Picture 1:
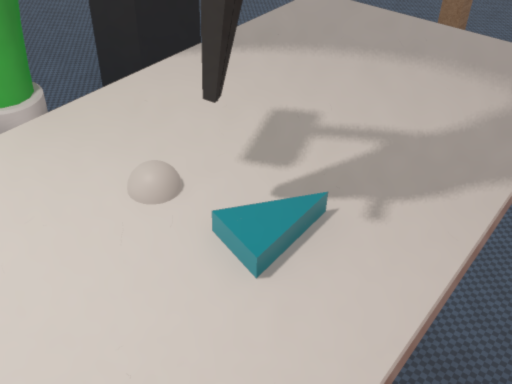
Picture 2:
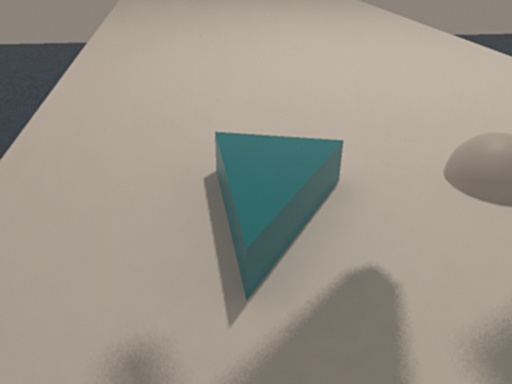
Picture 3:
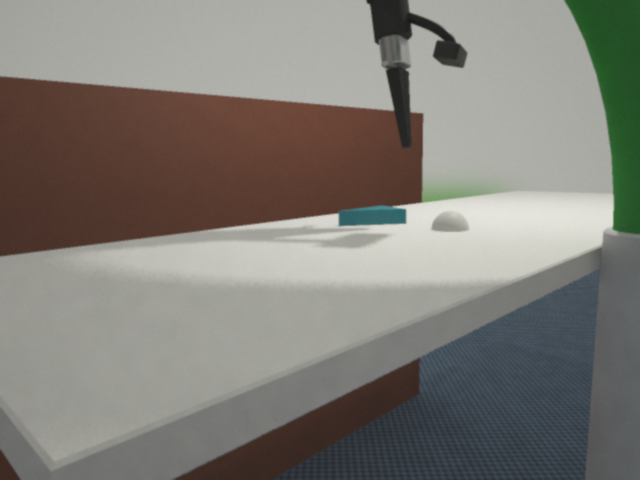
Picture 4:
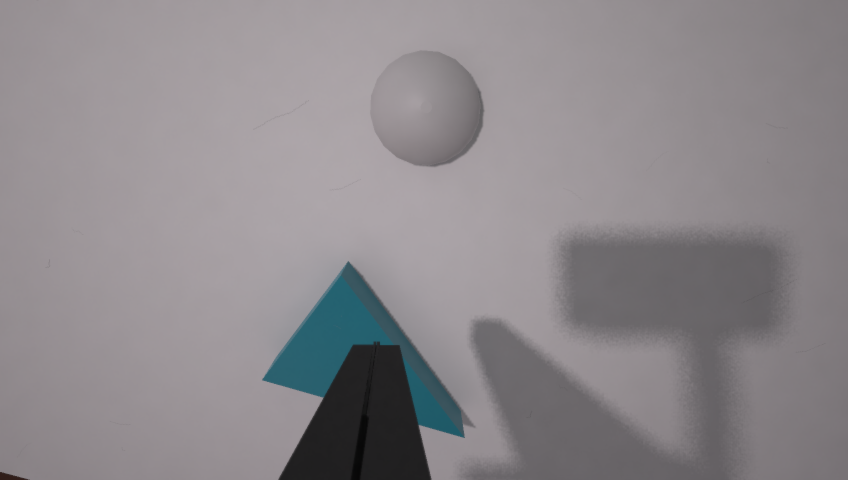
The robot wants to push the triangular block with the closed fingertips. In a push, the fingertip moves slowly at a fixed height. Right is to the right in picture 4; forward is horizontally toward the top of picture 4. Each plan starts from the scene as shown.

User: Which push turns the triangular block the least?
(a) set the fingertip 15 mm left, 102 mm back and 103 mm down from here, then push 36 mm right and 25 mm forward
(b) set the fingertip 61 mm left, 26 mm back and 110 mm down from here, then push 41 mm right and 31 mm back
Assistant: (b)

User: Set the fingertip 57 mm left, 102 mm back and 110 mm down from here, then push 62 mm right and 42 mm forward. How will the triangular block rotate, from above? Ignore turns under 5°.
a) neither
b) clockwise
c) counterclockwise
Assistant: c

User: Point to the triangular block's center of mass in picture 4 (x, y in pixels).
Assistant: (360, 355)

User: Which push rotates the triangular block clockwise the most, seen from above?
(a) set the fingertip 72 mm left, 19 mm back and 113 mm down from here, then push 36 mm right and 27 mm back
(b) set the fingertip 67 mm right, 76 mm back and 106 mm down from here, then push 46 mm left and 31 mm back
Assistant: (b)

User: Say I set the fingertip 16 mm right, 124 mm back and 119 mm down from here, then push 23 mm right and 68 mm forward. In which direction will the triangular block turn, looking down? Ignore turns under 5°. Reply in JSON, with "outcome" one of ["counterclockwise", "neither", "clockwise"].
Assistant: {"outcome": "counterclockwise"}

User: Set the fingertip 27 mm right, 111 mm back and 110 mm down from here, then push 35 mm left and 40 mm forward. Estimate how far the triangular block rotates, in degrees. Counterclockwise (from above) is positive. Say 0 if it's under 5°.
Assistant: 20

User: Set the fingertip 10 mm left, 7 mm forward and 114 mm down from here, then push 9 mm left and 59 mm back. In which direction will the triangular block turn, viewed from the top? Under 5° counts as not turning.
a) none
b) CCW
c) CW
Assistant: b

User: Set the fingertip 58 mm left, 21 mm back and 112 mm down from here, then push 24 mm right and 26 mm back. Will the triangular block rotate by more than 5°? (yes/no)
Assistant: no

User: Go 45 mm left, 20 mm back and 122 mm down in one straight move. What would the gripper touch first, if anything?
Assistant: The triangular block

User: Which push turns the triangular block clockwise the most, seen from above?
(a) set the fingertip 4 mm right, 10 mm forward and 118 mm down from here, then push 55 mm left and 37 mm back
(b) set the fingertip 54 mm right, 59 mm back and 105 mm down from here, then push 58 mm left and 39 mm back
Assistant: (b)
